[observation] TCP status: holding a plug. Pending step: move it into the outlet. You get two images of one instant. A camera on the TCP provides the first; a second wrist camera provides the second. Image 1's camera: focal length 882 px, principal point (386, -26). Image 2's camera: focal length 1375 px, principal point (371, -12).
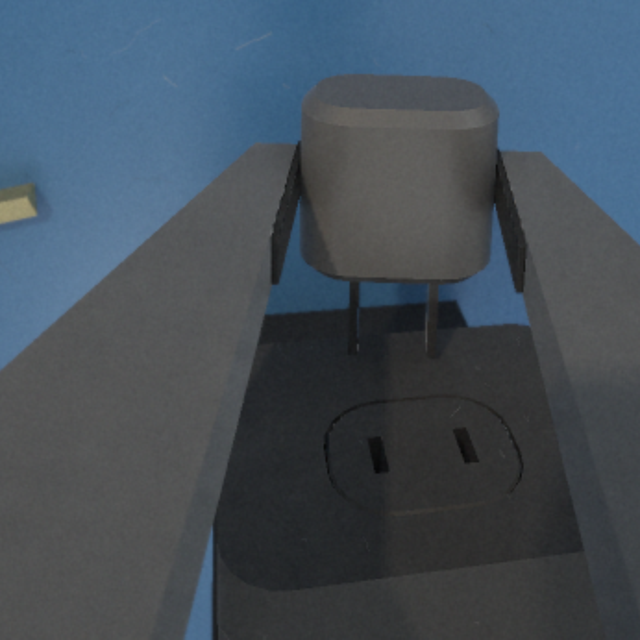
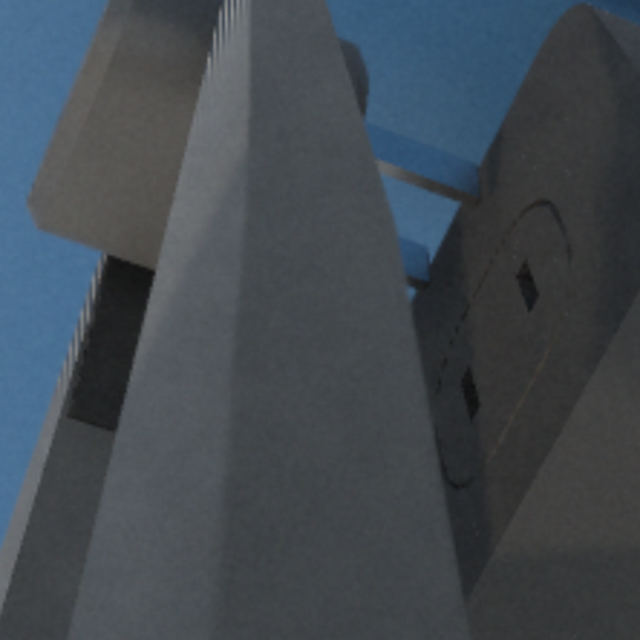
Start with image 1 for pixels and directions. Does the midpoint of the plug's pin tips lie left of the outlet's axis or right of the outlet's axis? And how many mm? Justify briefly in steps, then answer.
Tip at (391, 346), outlet at (422, 449)
Gap along the axis ≈ 1.3 mm
Pushed straight in, it lands at (391, 353)
Its miss has a component of 34.4 px left
Scale that way ≈ 6.5 px/mm
Offset = 34.4 / 6.5 = 5.3 mm
Answer: left, 5.3 mm
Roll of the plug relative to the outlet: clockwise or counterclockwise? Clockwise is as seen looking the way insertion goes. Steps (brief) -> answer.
Across its tip, its midline runs from (348, 344) to (434, 347)
Matched to the outlet, that would run from (349, 349) to (433, 342)
So it's rolled about 11° clockwise
Answer: clockwise
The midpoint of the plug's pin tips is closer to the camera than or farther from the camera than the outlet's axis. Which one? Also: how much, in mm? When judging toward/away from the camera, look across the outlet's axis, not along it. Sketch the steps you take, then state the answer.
Image 1: tip at (391, 346), outlet at (422, 449)
Image 2: tip at (453, 229), outlet at (498, 340)
Let g be the gap along the axis, d the offset away from image 1's camera, and s the offset to the right in image 1
s ≈ -5.3 mm
In image 1 it looks 14.7 mm out along the axis: 0.77 g + 0.64 d + 0.02 s = 14.7
In image 2 it looks -9.7 mm across the axis (down is positive): -0.64 d - 0.77 s = -9.7
Solving: g = 1.3 mm, d = 21.5 mm
Answer: farther, 21.5 mm
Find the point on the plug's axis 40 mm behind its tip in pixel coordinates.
(399, 118)
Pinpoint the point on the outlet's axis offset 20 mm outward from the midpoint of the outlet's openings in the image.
(427, 322)
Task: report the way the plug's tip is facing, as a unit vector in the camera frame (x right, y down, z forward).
[-0.03, 0.98, 0.20]
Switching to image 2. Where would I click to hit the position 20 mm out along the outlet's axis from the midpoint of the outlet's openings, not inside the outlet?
(306, 271)
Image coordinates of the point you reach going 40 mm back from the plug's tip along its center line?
(111, 102)
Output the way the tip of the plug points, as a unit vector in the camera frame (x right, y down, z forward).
[0.91, 0.37, 0.19]
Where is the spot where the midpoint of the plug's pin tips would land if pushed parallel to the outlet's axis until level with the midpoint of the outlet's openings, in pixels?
(463, 233)
